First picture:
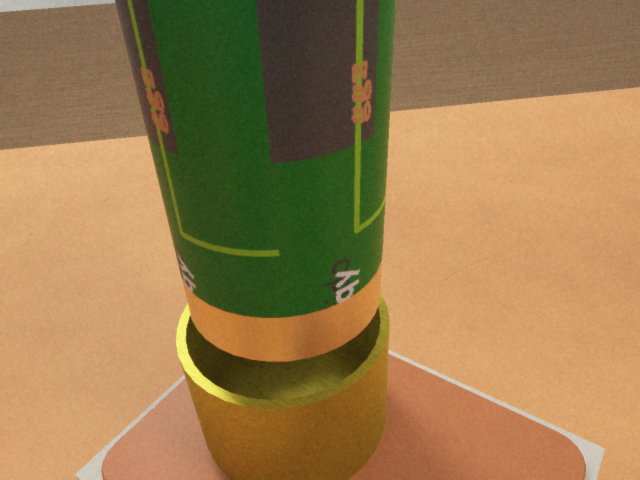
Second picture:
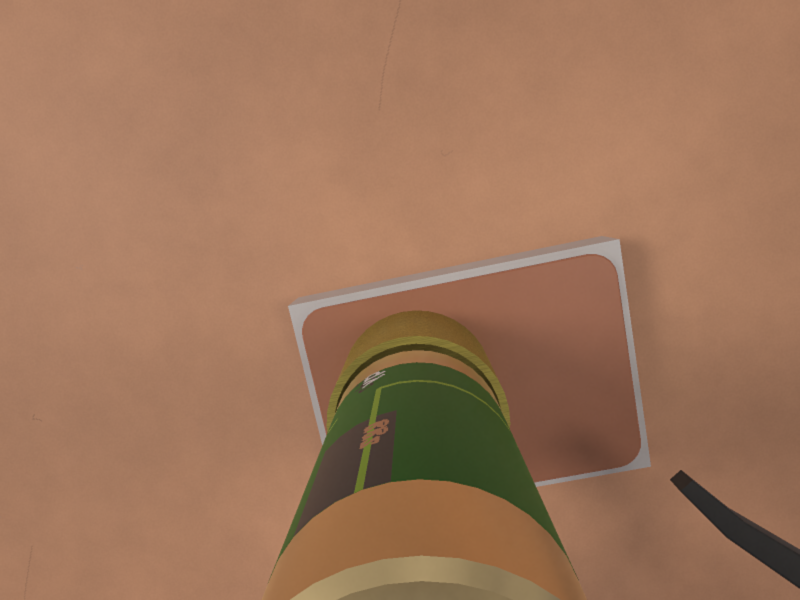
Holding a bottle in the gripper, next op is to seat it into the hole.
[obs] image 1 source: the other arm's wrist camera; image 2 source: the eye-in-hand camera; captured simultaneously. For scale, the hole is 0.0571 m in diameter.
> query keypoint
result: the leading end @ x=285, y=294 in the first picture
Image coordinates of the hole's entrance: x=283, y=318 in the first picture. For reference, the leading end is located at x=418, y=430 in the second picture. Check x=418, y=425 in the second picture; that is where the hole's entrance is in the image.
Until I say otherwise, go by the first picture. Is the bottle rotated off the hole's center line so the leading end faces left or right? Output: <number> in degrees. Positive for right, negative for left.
-1
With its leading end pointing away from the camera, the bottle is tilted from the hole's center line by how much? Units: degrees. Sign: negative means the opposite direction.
-1
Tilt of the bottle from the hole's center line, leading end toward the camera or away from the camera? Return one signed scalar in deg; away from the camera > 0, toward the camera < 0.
-1
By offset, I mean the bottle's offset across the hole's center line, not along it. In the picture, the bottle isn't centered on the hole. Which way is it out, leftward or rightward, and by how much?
Rightward, 1.5 mm
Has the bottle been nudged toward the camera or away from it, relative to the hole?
Away from it
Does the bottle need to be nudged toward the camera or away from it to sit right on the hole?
Toward it
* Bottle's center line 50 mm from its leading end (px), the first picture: x=270, y=129
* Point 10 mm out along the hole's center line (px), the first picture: x=280, y=293
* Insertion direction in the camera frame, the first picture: [0.05, 0.81, 0.59]
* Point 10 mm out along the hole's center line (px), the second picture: x=418, y=437
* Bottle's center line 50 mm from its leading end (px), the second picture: x=420, y=512
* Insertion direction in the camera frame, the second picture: [0.02, -0.18, 0.98]
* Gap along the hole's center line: 8.4 mm
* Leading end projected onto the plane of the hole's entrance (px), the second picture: x=418, y=420
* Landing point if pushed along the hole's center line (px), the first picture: x=288, y=315
